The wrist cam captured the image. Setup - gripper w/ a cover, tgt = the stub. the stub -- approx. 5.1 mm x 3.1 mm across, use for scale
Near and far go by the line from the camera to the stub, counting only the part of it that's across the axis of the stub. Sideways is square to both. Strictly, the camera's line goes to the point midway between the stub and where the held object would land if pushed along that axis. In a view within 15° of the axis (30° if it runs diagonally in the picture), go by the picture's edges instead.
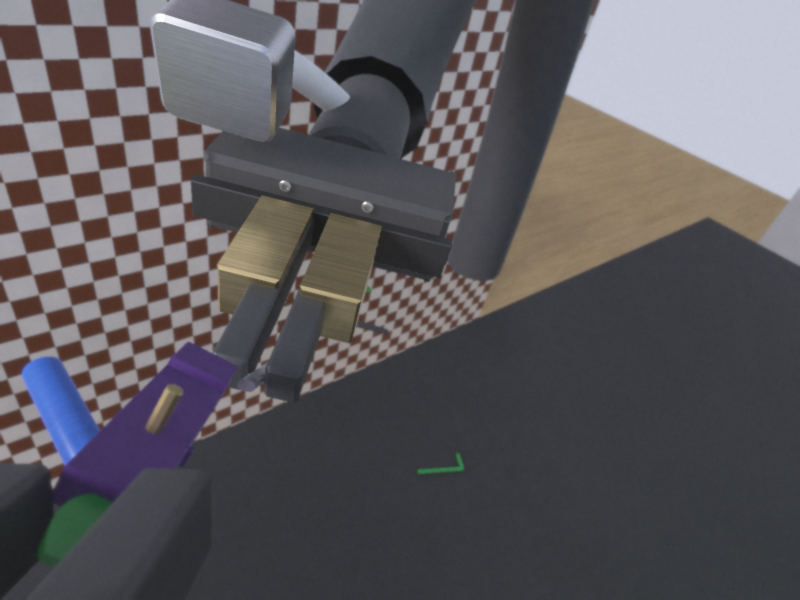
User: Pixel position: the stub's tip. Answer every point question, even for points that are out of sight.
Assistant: (246, 385)
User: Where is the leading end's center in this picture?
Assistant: (202, 372)
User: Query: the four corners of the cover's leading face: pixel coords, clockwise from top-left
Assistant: (187, 339), (238, 366), (217, 404), (166, 379)
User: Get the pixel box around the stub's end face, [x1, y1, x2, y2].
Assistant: [237, 379, 255, 392]
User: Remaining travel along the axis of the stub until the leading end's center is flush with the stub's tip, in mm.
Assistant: 9 mm
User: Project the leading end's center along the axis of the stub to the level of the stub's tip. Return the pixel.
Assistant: (214, 367)
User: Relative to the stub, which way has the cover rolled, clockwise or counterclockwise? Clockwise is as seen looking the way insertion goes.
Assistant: Clockwise
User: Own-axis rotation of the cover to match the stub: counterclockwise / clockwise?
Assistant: Counterclockwise
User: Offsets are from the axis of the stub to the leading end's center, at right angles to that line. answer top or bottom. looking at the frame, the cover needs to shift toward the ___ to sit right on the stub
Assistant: bottom
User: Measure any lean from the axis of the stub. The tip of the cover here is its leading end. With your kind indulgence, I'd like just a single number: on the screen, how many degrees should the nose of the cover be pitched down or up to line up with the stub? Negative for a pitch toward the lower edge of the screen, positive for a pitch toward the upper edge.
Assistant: -12°
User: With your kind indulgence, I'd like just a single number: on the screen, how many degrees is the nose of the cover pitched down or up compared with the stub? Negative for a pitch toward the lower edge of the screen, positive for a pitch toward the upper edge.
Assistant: +12°
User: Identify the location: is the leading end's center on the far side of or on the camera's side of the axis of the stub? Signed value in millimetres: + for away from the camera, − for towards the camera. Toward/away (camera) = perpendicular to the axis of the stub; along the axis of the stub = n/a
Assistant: 5
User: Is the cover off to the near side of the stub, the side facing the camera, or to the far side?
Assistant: far
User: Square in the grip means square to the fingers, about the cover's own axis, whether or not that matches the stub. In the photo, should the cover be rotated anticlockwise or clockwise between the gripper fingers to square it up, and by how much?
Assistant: It should be rotated 28° anticlockwise between the fingers.
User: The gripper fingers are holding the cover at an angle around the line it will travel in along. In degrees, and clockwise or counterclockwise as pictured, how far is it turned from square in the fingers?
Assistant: 28 degrees, clockwise
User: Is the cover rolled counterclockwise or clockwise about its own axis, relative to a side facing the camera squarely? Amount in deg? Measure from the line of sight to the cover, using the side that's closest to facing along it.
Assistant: Counterclockwise, 9 degrees
